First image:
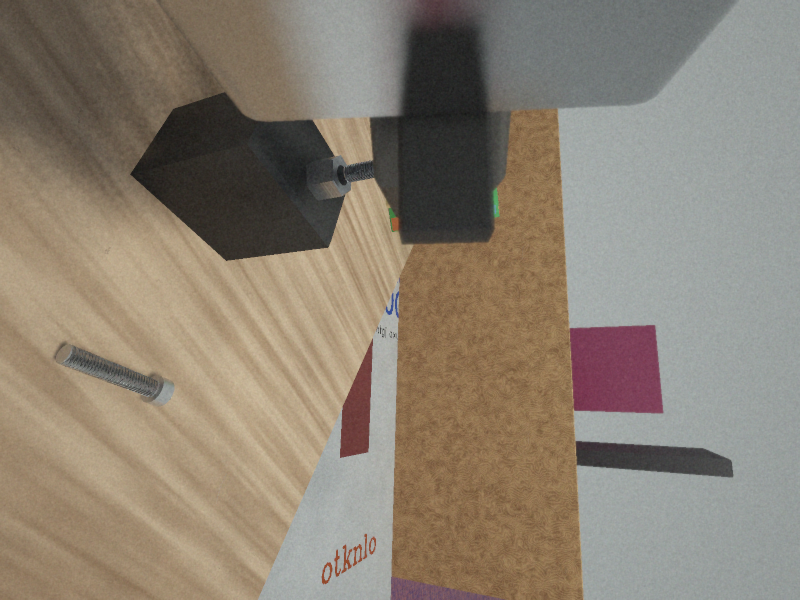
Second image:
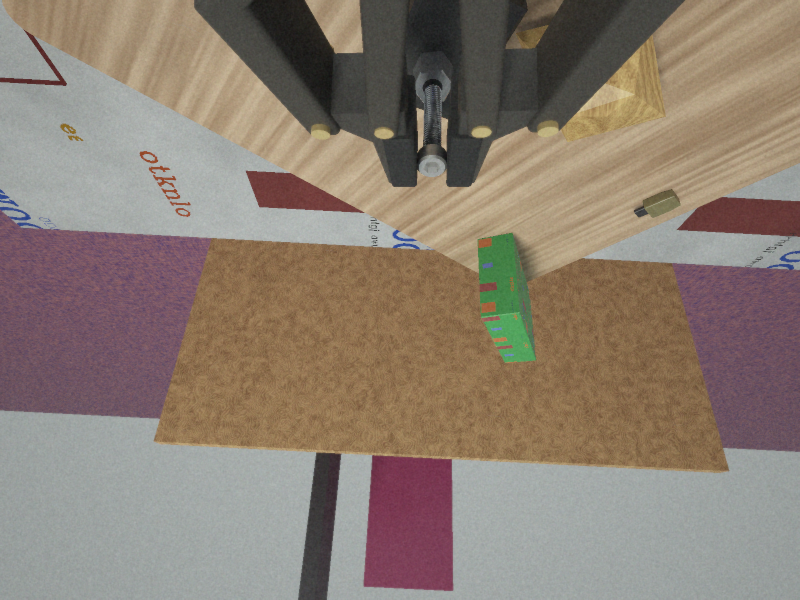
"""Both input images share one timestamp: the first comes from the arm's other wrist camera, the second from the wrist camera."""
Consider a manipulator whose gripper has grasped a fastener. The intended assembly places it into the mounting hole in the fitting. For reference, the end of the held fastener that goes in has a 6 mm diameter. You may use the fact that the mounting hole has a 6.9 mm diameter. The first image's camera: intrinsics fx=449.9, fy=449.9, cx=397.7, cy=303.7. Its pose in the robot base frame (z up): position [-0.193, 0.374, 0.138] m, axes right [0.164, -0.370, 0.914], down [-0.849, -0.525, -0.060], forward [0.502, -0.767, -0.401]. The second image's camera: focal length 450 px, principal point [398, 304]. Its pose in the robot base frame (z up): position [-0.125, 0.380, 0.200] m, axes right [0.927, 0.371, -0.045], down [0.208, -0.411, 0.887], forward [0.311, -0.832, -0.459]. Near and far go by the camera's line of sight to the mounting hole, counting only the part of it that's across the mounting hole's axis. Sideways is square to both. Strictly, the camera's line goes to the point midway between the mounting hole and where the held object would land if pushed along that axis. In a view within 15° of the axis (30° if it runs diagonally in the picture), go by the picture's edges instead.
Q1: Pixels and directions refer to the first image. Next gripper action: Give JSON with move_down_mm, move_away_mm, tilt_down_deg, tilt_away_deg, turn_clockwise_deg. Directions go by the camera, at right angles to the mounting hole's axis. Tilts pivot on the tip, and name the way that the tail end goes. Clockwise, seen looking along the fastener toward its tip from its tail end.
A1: {"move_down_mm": 0.1, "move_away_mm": -0.1, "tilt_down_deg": 0, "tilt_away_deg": 0, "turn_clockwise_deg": 0}
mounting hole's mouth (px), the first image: [342, 175]
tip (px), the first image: [347, 174]
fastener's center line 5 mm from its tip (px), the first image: [360, 171]
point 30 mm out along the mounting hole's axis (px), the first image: [424, 158]
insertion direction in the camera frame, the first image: [-0.91, 0.06, 0.40]
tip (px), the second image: [432, 91]
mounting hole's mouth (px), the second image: [432, 87]
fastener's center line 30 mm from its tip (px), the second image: [432, 156]
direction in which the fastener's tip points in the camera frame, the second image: [0.04, -0.89, 0.46]
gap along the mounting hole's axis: 2.0 mm
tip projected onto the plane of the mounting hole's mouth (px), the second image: [432, 88]
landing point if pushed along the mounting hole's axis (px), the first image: [342, 175]
